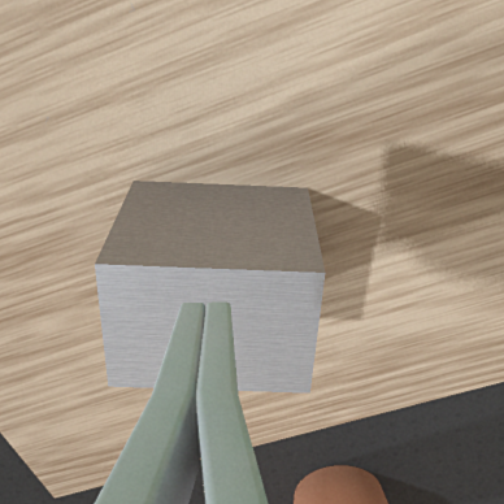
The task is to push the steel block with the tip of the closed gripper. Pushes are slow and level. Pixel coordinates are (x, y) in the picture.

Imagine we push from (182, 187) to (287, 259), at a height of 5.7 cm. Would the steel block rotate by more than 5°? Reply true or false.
true
